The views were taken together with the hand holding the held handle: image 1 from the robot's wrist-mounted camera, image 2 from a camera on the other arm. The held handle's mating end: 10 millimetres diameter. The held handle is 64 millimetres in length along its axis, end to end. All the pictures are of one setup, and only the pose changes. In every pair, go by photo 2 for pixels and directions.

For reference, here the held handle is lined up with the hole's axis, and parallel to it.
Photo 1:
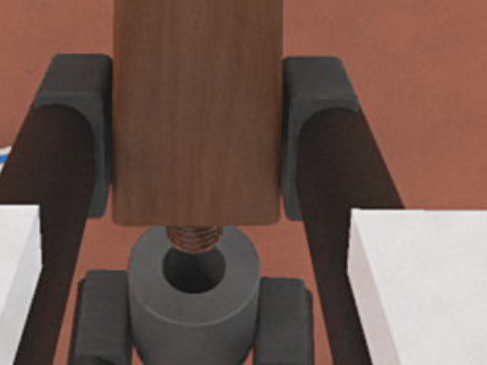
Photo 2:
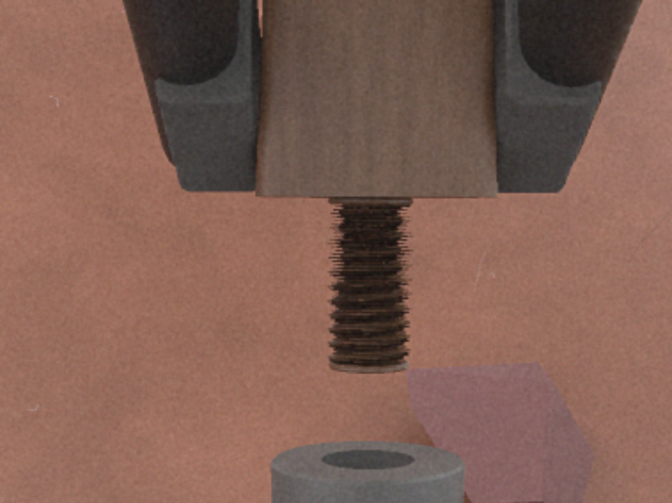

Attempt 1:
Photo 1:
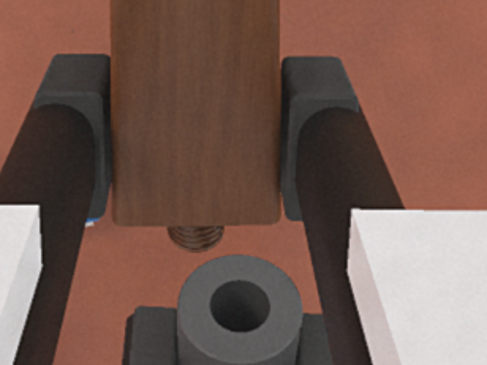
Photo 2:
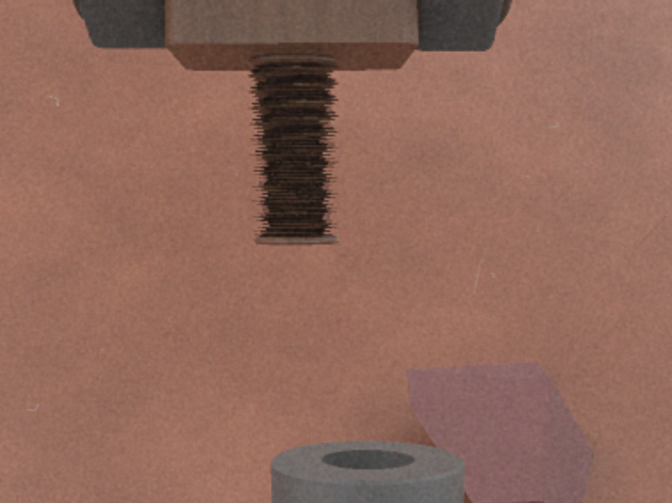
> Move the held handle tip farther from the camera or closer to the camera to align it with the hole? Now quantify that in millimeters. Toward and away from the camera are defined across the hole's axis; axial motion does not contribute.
0 mm
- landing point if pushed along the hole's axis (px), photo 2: (298, 459)
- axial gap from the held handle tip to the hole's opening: 25 mm

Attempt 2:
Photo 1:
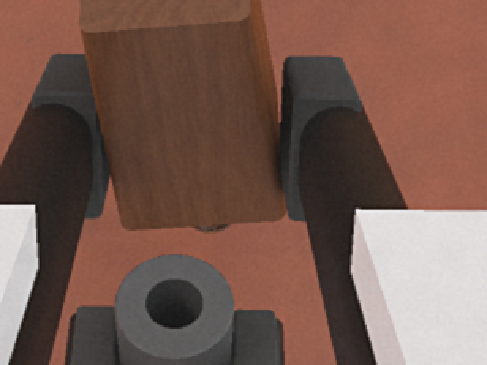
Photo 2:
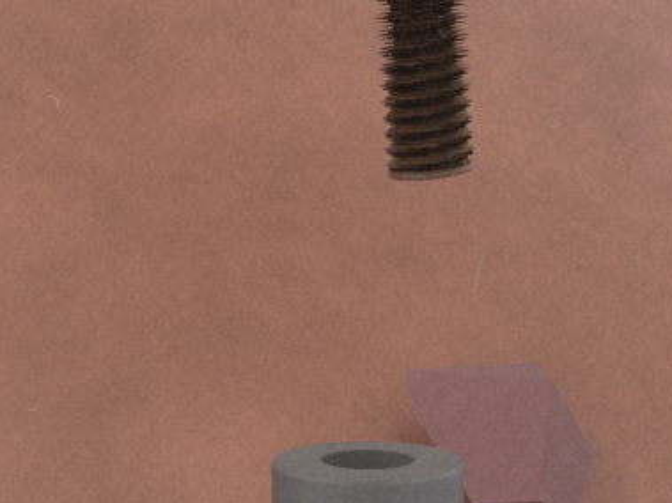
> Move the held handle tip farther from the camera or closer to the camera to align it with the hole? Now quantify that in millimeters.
1 mm farther
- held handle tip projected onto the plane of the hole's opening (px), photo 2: (422, 460)
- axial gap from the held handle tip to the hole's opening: 32 mm

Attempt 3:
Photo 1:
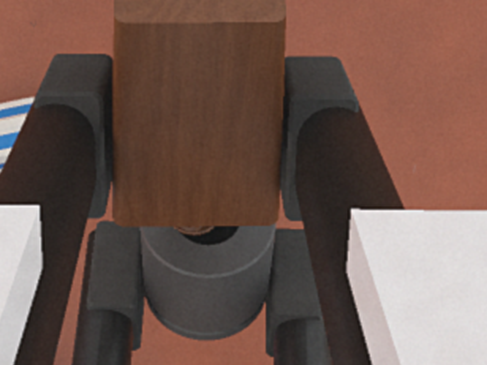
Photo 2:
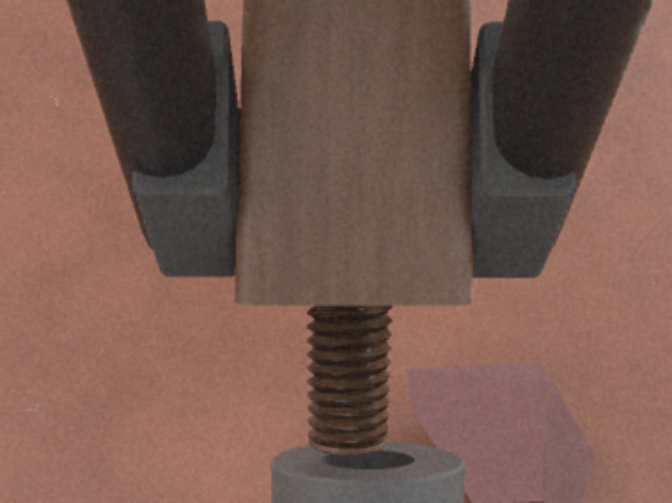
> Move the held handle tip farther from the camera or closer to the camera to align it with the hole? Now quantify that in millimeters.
0 mm
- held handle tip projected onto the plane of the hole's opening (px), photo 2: (347, 459)
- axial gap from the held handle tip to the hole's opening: 2 mm
